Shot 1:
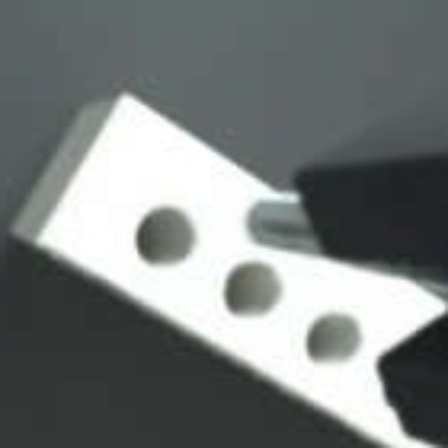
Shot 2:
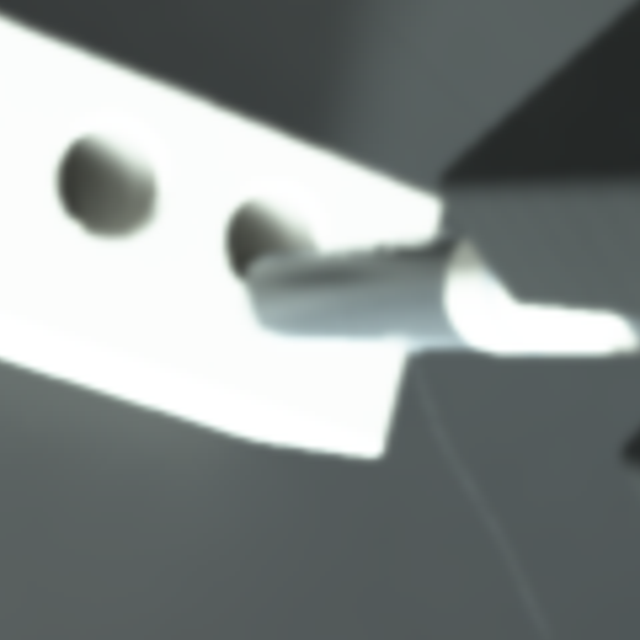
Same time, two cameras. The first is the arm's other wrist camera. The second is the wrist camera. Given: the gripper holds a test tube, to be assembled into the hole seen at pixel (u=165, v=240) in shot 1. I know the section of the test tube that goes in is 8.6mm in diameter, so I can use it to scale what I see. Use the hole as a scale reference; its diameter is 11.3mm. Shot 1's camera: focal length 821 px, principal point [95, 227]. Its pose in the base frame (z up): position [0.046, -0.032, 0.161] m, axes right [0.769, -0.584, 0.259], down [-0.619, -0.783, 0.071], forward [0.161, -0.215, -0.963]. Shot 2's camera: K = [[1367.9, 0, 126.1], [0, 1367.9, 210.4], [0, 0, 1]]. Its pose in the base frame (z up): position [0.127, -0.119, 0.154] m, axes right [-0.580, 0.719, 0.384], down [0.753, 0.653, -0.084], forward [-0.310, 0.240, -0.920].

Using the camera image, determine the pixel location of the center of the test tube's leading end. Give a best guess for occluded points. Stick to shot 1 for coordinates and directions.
[262, 220]

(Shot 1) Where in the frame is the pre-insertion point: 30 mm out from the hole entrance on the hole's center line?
[240, 259]

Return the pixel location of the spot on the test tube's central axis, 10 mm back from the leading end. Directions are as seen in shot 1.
[290, 224]

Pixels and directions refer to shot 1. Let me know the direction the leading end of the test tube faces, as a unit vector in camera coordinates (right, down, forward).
[-0.21, -0.07, 0.98]

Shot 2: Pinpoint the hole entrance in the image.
[275, 241]

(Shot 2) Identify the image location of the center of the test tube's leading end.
[276, 300]

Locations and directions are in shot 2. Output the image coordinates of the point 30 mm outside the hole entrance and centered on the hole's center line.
[449, 219]

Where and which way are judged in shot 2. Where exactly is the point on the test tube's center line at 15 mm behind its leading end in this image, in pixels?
[374, 294]

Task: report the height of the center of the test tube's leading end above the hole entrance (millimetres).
16.0

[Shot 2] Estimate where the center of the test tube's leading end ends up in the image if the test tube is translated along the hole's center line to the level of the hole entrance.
[199, 304]

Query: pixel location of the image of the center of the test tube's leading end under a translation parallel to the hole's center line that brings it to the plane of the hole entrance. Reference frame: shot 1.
[220, 214]

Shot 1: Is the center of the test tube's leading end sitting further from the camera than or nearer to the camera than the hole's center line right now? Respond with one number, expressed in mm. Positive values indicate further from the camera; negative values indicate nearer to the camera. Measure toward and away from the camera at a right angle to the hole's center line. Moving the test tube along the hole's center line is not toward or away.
9.1

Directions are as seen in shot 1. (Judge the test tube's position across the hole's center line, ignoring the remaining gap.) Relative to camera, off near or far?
Far

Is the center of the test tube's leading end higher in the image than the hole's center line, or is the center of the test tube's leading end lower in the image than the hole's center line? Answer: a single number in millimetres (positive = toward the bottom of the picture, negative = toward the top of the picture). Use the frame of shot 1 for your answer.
-6.2

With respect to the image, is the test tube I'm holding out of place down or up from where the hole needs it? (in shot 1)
up

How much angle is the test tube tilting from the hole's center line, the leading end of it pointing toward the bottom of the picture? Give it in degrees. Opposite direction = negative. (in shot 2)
0.3

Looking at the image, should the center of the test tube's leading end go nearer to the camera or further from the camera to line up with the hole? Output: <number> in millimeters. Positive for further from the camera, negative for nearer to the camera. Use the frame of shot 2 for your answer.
9.4

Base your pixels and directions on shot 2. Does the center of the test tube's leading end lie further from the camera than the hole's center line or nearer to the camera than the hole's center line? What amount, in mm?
9.4 mm nearer
